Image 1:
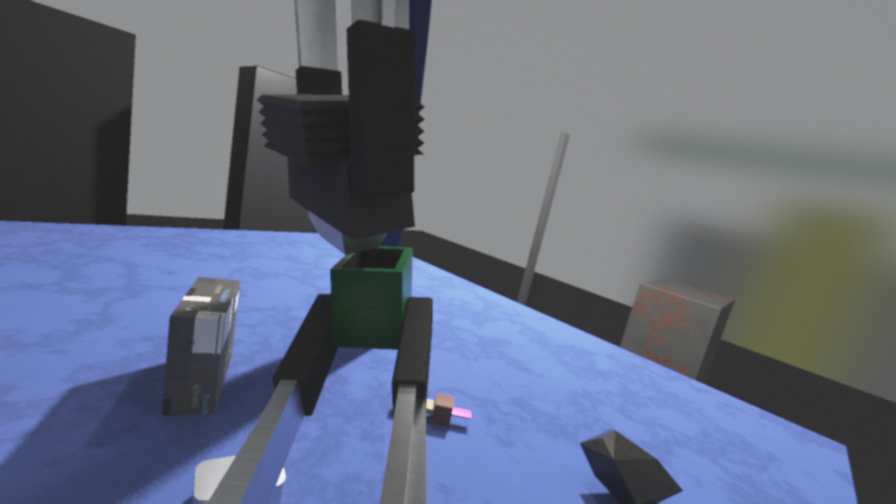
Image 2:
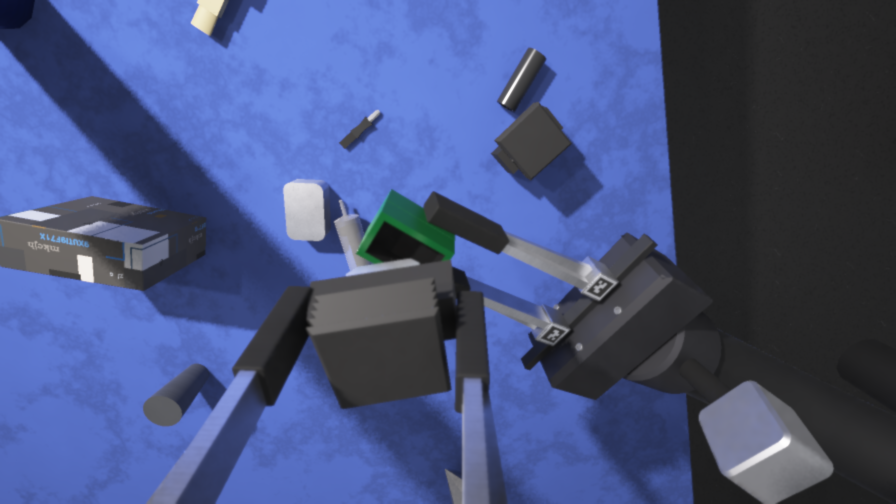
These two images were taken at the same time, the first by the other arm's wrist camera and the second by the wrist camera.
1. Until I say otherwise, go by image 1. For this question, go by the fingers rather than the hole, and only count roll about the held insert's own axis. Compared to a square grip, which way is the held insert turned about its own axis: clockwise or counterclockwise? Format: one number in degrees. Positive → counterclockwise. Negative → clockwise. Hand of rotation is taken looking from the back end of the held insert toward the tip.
7
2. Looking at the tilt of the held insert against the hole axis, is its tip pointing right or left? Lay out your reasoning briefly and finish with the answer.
Tip at (348, 241)
50 mm back along its center line: (339, 105)
If it were straight, that would be at (345, 105)
The difference has a component of 5.3 px left
At about 2.95 px/mm, that's 5.3 / 2.95 = 1.8 mm
Its back end leans asin(1.8 / 50) = 2° that way, so its tip points right
Answer: right
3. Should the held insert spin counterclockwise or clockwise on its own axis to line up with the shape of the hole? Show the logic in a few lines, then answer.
Across its tip, its midline runs from (331, 245) to (364, 237)
Matched to the hole, that would run from (330, 240) to (366, 242)
So it's rolled about 39° counterclockwise
Answer: clockwise
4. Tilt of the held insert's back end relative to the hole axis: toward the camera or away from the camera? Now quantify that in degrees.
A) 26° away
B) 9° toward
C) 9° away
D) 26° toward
B
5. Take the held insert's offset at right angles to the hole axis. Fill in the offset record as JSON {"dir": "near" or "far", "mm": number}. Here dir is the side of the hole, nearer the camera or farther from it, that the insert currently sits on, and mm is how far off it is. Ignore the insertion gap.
{"dir": "far", "mm": 4.6}
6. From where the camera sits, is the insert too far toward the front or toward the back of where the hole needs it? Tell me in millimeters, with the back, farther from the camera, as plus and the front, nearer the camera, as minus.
+4.6 mm
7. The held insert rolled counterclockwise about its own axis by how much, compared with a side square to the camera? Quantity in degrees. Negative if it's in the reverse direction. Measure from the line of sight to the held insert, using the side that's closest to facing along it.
24
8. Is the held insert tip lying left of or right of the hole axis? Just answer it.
left
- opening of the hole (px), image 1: (376, 257)
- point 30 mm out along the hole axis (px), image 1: (375, 178)
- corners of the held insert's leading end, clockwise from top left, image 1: (319, 235), (351, 229), (379, 247), (345, 255)
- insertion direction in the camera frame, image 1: [-0.03, 0.97, 0.24]
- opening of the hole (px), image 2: (405, 253)
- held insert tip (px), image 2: (387, 275)
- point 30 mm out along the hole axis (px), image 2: (395, 290)
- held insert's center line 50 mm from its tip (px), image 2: (385, 360)
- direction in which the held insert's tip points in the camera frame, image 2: [-0.11, -0.55, 0.83]
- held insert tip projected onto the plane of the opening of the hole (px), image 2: (388, 269)
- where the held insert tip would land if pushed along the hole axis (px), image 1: (349, 254)
